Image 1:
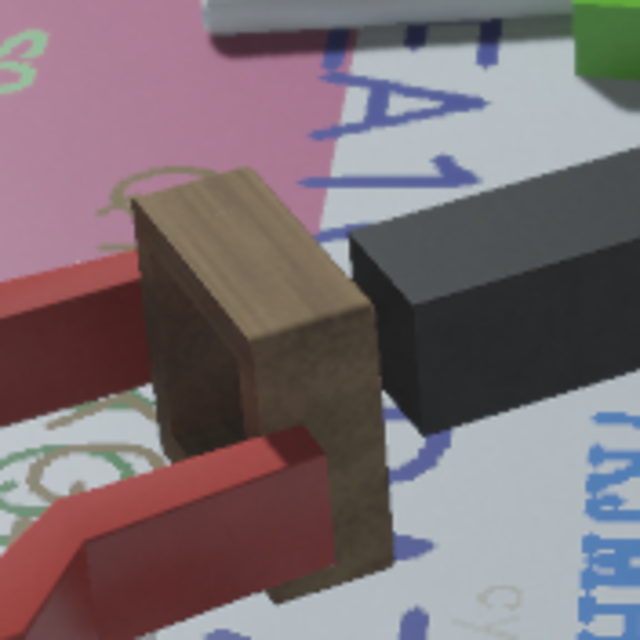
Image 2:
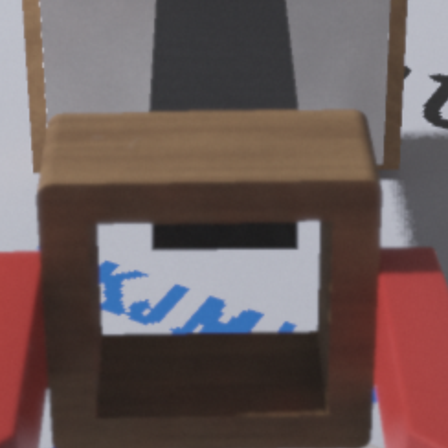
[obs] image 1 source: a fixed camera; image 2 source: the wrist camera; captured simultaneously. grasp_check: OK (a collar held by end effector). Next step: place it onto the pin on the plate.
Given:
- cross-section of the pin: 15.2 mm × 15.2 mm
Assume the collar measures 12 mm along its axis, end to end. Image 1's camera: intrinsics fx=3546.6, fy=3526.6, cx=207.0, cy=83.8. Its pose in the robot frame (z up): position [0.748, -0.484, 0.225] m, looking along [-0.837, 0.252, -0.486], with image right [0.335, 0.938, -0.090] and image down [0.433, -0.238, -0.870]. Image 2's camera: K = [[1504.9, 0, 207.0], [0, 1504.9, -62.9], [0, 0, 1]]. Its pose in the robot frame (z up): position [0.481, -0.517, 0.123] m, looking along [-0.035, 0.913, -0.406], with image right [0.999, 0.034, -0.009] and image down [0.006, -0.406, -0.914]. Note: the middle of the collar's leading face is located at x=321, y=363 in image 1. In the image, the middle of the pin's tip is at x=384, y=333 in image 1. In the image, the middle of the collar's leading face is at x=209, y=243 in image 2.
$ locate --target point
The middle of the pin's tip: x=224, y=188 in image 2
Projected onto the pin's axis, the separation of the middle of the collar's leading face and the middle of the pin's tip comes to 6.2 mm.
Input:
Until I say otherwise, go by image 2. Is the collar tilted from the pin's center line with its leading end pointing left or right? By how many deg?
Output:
0°
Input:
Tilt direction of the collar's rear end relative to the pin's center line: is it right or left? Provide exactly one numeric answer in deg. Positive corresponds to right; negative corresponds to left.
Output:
0
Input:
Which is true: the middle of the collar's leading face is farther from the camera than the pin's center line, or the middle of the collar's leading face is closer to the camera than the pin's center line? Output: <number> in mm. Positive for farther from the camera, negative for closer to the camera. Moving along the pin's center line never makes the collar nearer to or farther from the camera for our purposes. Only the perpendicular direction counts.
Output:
+2.3
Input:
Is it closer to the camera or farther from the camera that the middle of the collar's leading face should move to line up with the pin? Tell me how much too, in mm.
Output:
closer, 2.3 mm
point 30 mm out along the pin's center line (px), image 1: x=94, y=421
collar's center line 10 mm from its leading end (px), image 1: x=225, y=392
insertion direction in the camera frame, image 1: [0.92, -0.25, 0.28]
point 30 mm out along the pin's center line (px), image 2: x=229, y=387
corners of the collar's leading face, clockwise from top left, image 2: x=46, y=111, x=368, y=107, x=358, y=364, x=62, y=368
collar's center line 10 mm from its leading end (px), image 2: x=210, y=306
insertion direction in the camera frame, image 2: [0.00, -0.41, 0.91]
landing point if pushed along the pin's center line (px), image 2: x=208, y=207
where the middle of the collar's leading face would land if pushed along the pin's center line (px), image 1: x=379, y=345
